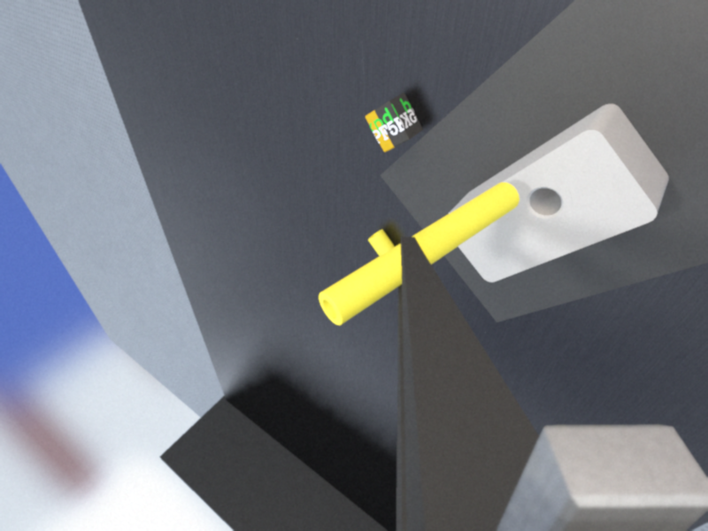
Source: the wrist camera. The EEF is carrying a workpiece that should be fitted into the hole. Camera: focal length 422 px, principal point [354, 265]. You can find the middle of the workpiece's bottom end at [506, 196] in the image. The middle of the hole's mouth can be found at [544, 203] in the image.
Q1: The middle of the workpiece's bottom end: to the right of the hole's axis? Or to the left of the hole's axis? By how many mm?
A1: left, 14.8 mm
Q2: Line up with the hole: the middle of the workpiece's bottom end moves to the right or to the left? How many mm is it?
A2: right, 14.8 mm
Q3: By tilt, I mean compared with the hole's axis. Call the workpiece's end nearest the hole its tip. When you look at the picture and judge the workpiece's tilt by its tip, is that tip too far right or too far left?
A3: The tip is too far right.
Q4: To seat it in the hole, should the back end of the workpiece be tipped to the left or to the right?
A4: right
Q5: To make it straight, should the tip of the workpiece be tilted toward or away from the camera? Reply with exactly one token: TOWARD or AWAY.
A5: AWAY
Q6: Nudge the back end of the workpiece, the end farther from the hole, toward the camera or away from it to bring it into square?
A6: Toward the camera
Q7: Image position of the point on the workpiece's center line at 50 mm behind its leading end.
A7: [425, 247]
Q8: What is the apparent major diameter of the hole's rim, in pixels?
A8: 32 px
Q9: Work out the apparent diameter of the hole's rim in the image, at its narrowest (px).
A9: 27 px
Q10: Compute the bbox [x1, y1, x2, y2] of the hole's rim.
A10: [528, 189, 560, 216]
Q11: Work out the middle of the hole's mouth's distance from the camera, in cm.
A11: 20.6 cm
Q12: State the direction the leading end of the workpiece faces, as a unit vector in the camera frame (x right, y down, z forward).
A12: [0.78, -0.47, 0.42]
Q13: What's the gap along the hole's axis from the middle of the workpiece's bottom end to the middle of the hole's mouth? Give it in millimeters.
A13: 9.5 mm
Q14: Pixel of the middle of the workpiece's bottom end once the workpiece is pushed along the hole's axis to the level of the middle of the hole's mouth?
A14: [514, 186]
